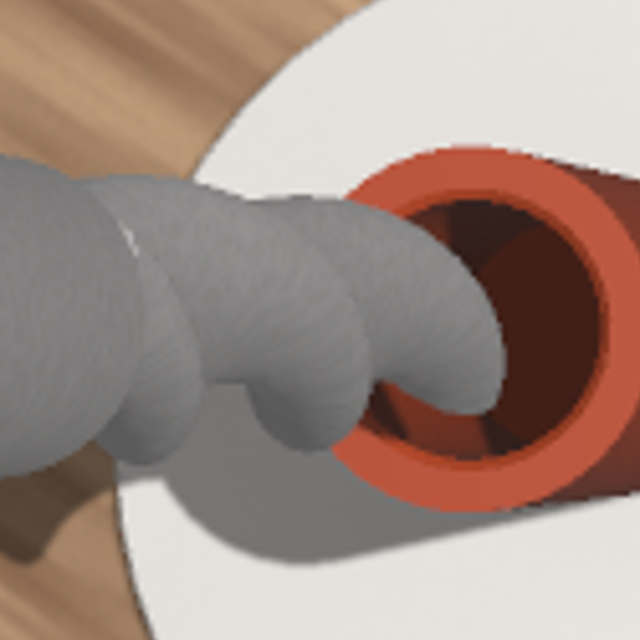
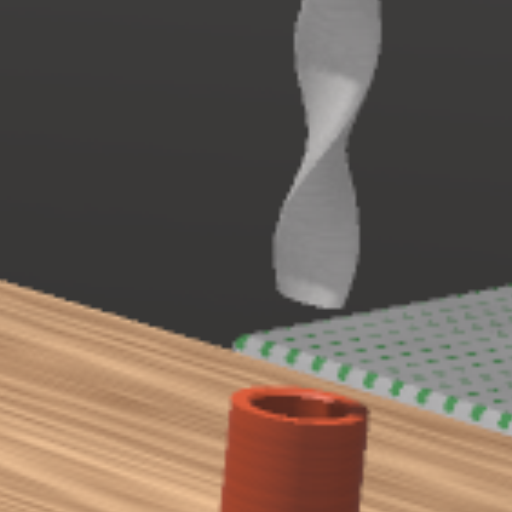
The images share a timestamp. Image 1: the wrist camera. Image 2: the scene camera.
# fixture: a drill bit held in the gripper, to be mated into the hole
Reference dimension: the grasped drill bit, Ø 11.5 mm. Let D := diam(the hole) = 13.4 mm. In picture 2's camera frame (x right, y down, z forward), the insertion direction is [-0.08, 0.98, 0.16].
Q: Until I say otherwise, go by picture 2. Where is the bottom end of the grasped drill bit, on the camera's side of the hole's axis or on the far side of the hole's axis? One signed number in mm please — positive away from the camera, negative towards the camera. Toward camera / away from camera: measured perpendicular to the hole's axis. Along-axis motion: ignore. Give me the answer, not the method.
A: 0.0
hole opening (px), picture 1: (467,329)
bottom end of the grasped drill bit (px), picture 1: (406,326)
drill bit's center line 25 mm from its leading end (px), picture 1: (285,323)
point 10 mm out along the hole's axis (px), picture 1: (426,327)
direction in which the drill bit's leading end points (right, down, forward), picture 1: [0.39, -0.03, 0.92]
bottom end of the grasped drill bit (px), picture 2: (310,299)
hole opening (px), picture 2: (300,404)
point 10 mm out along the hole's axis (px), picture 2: (307,333)
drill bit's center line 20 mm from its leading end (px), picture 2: (325,154)
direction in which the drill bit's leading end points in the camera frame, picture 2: [-0.08, 0.98, 0.15]
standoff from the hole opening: 14.8 mm
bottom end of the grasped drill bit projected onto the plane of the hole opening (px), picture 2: (299,404)
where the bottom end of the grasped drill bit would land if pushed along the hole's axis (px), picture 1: (468,329)

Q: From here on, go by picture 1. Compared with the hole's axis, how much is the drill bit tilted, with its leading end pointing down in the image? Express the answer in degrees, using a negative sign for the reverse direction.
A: 0
